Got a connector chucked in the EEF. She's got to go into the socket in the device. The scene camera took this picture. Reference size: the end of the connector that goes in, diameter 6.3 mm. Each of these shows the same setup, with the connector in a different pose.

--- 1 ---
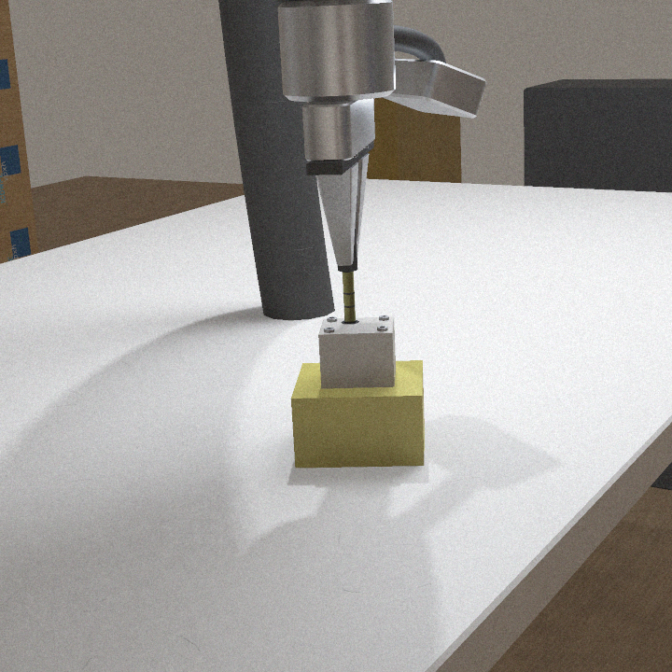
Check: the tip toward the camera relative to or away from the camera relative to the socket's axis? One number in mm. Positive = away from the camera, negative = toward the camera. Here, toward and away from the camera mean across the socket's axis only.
0
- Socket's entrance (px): (350, 322)
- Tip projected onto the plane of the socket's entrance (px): (350, 322)
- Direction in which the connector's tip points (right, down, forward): [0.05, 0.96, 0.28]

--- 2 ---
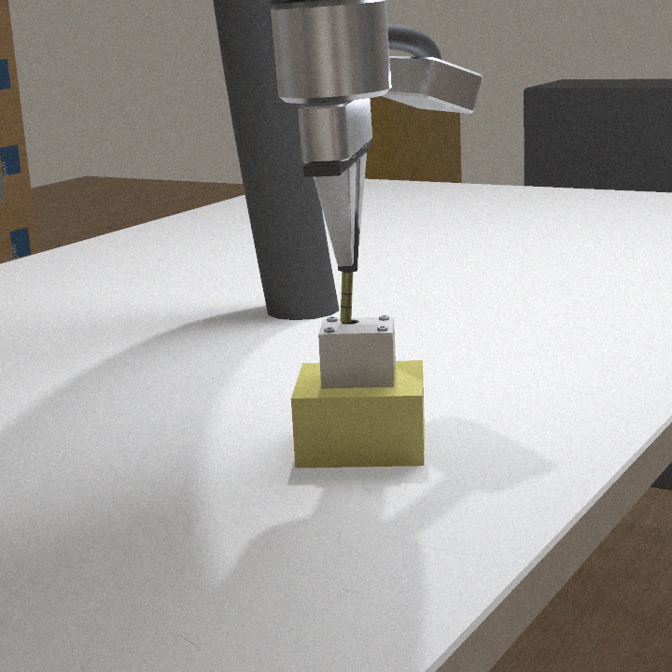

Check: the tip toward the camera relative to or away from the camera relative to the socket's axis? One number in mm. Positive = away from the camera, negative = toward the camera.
-2
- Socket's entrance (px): (350, 322)
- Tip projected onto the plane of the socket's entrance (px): (345, 323)
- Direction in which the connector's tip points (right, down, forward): [-0.03, 0.96, 0.26]

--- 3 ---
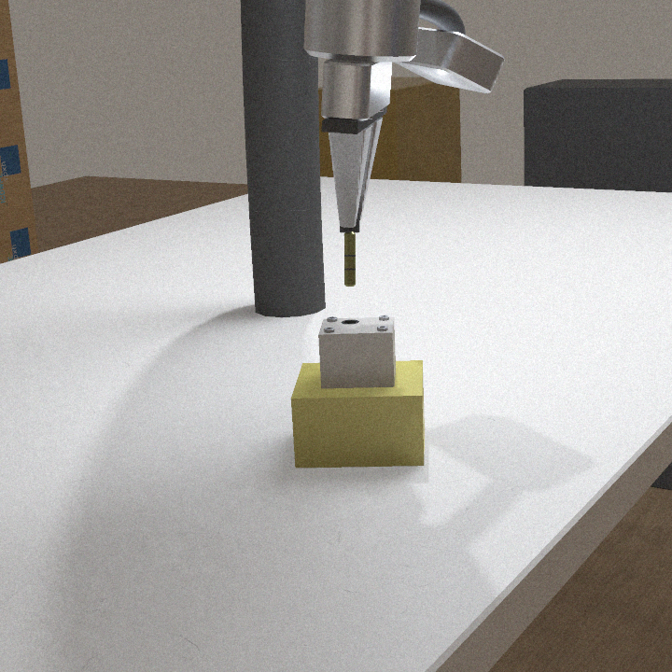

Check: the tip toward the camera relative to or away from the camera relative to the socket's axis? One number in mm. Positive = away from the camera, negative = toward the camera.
-4
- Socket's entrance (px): (350, 322)
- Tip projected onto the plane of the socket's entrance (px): (351, 323)
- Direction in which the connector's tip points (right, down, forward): [0.01, 1.00, 0.02]

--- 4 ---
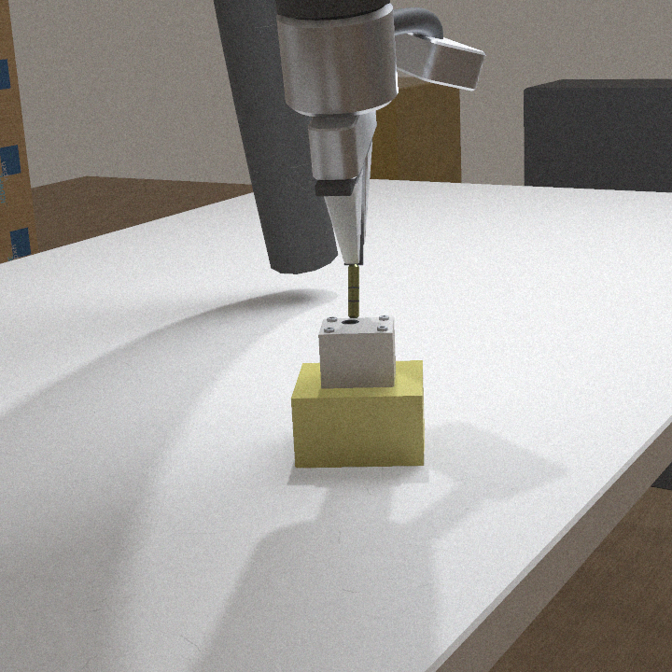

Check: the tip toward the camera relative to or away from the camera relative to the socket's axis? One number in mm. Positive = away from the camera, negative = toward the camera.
5
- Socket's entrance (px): (350, 322)
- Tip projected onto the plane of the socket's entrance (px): (353, 319)
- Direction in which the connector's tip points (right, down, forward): [0.00, 1.00, -0.02]
